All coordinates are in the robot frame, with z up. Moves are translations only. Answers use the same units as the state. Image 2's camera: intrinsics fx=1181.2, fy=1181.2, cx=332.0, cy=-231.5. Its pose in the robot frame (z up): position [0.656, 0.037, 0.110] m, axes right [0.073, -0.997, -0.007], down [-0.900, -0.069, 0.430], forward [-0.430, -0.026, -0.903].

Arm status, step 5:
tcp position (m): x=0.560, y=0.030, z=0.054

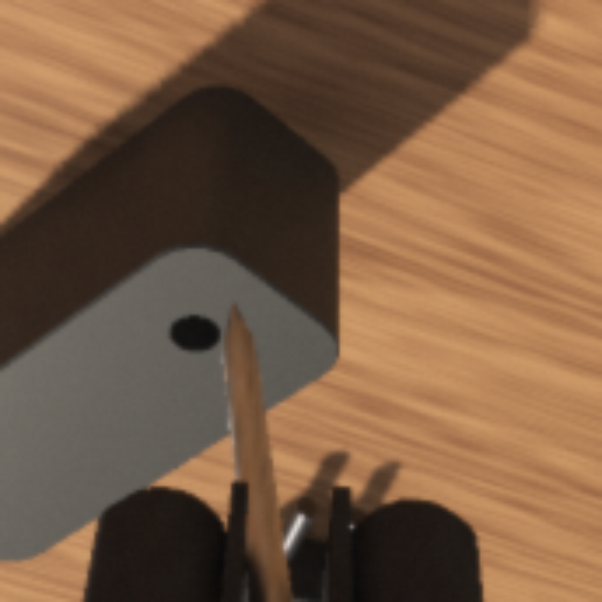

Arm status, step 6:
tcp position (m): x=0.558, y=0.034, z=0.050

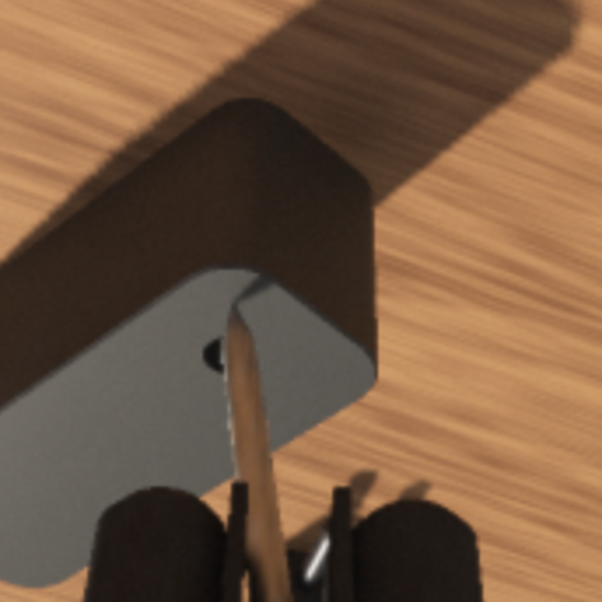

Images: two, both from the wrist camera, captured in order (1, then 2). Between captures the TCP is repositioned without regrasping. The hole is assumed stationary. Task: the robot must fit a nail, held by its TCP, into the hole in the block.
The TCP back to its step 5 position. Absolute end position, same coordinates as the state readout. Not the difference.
x=0.560, y=0.030, z=0.054
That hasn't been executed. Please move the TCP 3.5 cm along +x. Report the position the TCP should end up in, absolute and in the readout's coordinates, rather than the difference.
x=0.593, y=0.034, z=0.050
